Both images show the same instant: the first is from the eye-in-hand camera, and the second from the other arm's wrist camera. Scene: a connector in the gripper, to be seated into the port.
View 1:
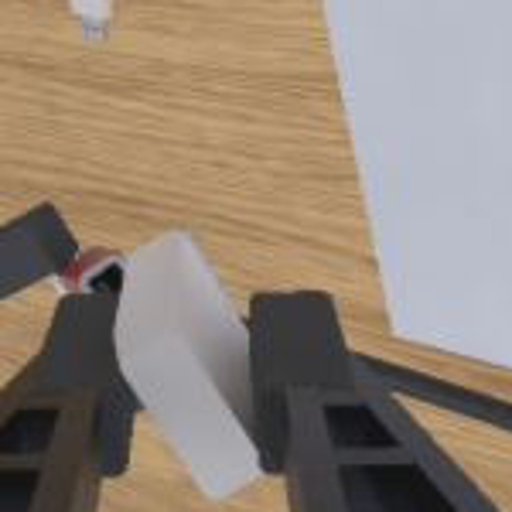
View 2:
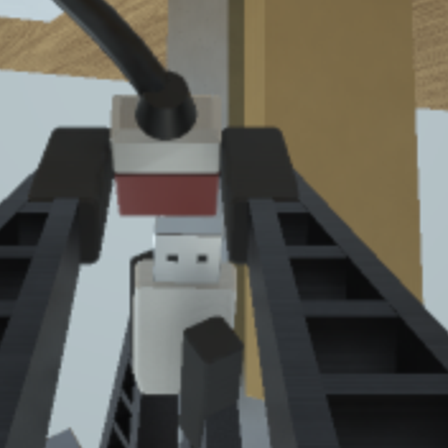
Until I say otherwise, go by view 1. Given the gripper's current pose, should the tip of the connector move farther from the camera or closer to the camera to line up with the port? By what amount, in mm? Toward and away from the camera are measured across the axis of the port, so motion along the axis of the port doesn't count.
Closer, 1.0 mm
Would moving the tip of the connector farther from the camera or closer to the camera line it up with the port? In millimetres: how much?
Closer, 1.0 mm
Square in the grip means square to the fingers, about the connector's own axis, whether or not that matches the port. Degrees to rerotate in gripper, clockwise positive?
+31°
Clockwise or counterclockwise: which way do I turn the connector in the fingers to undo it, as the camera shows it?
clockwise
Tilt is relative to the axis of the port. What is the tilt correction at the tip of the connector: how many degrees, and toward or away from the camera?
13° toward the camera
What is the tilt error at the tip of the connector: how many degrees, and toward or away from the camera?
13° away from the camera
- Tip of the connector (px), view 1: [196, 276]
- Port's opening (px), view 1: [125, 309]
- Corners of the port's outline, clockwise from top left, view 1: [85, 281], [116, 260], [164, 336], [134, 357]
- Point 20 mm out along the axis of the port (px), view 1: [165, 323]
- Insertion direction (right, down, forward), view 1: [-0.31, 0.02, 0.95]
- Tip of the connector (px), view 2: [188, 225]
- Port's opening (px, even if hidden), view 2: [167, 193]
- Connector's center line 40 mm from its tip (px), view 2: [180, 375]
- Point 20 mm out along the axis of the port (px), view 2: [169, 246]
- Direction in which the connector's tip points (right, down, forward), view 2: [0.03, -0.84, -0.55]
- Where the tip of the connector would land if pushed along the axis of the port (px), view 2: [189, 161]
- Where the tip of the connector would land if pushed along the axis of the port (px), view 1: [145, 265]
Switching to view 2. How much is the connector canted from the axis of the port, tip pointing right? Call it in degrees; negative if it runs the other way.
+2
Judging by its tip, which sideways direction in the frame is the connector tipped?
Right
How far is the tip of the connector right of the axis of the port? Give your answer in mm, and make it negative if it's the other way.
+3.4
